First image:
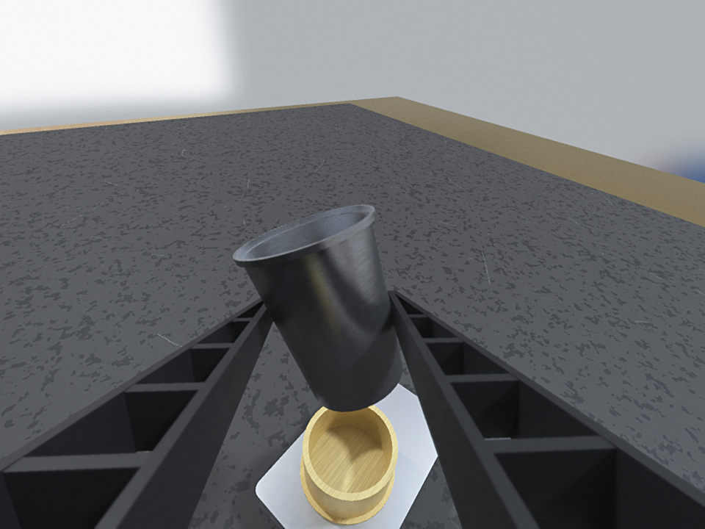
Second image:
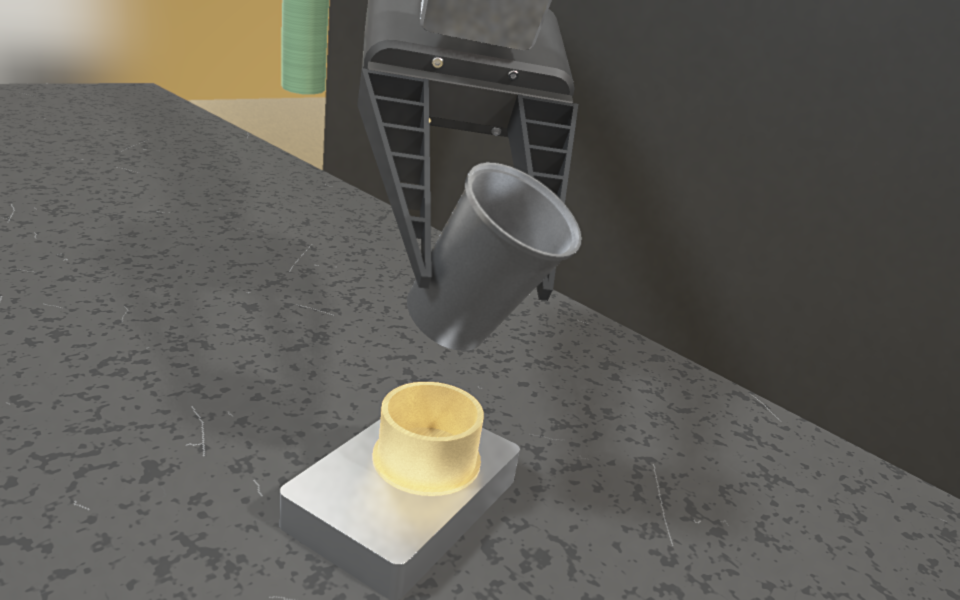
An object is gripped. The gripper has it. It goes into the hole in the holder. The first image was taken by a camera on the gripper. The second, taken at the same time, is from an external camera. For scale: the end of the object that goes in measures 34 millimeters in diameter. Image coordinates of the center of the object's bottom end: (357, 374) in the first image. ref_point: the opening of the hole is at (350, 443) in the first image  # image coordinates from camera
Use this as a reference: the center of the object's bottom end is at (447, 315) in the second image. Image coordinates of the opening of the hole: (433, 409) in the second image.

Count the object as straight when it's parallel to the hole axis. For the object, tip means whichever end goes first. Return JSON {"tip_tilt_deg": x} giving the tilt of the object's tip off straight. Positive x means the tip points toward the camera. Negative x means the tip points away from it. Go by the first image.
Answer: {"tip_tilt_deg": 15.2}

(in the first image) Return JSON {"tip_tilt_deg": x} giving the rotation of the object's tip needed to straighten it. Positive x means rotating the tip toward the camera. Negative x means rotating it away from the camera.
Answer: {"tip_tilt_deg": -15.2}

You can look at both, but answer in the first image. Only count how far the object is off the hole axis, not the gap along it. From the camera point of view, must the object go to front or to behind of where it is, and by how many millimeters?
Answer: To front, 4.5 mm

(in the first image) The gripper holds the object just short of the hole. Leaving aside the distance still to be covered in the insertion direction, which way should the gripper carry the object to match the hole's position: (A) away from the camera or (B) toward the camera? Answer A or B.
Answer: B

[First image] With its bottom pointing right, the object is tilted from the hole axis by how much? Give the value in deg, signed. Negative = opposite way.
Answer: 22.4

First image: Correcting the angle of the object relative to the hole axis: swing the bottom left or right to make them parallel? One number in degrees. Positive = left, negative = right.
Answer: 22.4
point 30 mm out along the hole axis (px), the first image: (355, 409)
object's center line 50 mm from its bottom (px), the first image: (311, 249)
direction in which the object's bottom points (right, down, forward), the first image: [0.29, 0.90, 0.33]
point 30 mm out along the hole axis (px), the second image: (441, 346)
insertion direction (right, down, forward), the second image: [-0.13, 0.90, 0.43]
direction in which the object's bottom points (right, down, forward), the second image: [-0.49, 0.65, 0.58]
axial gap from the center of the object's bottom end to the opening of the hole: 46.6 mm
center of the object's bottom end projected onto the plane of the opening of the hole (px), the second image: (434, 416)
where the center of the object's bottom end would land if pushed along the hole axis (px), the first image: (350, 432)
